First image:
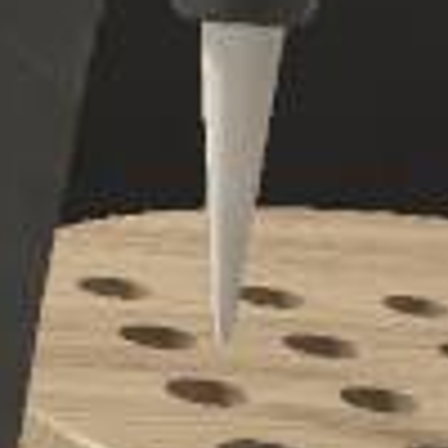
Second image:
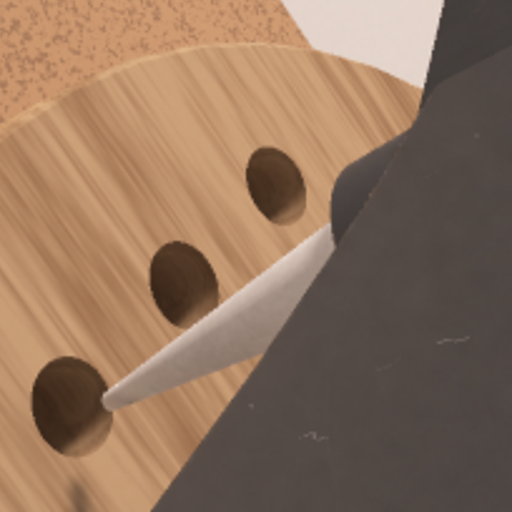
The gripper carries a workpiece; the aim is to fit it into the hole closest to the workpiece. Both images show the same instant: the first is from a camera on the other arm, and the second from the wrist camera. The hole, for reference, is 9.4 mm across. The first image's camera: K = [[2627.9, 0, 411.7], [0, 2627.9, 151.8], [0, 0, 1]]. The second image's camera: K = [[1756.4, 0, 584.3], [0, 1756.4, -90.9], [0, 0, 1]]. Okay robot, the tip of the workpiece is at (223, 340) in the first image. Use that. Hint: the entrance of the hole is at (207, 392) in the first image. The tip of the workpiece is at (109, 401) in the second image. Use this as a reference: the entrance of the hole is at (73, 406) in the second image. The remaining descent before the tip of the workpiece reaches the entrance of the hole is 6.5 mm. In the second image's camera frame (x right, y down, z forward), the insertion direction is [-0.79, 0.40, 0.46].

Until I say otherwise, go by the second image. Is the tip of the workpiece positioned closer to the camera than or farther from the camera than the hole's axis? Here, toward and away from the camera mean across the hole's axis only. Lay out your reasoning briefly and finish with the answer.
The second image: tip at (109, 401), hole at (73, 406)
The first image: tip at (223, 340), hole at (207, 392)
Let g be the gap along the axis, d the offset away from the second image's camera, and s the offset downward in the second image
s ≈ 0.9 mm
In the second image it looks 3.1 mm out along the axis: 0.66 g + 0.75 d = 3.1
In the first image it looks 5.7 mm out along the axis: 0.96 g + 0.29 d - 0.01 s = 5.7
Solving: g = 6.4 mm, d = -1.5 mm
Answer: closer
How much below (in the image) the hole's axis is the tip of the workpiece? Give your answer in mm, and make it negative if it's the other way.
0.9
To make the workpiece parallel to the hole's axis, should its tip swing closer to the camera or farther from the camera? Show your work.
If it were straight, the workpiece would be seen about 43° from end-on
It's seen about 45° from end-on
Its tail end leans 45 - 43 = 2° farther from the camera, so its tip points closer to the camera
Answer: farther
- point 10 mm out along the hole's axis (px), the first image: (221, 303)
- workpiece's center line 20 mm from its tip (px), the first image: (234, 154)
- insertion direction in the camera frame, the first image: [-0.16, 0.97, 0.19]
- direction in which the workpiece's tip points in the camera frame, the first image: [-0.07, 0.99, 0.15]
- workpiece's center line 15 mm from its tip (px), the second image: (224, 337)
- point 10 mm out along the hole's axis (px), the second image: (145, 376)
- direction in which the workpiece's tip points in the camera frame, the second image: [-0.77, 0.48, 0.42]
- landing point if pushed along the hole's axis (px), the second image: (63, 420)
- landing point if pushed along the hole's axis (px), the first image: (214, 398)
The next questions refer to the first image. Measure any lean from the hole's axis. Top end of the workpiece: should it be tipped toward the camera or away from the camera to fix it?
toward
